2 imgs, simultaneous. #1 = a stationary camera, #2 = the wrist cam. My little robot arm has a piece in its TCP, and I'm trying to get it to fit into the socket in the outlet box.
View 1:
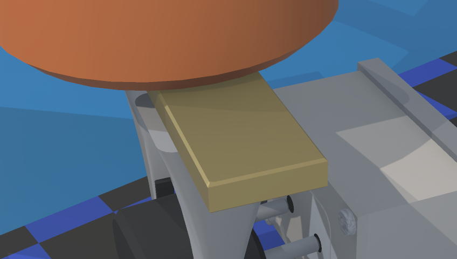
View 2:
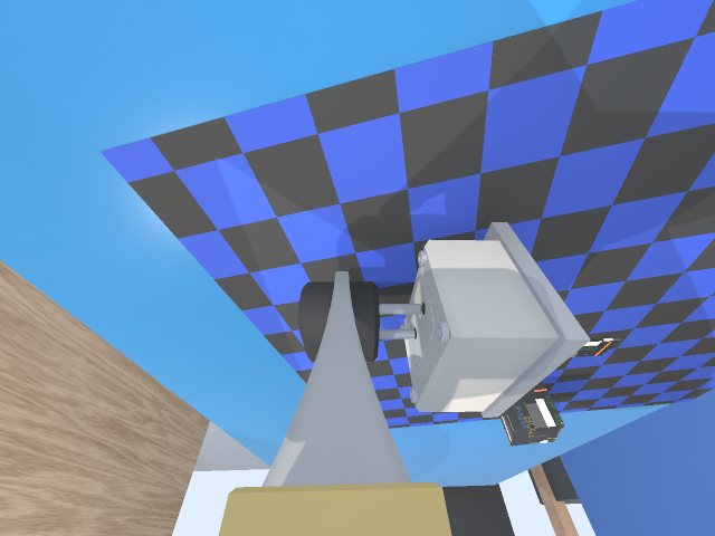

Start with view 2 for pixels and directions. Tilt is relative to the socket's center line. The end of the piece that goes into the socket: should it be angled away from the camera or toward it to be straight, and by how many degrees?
Away from the camera, 3°

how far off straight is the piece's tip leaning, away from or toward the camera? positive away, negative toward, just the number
-3°
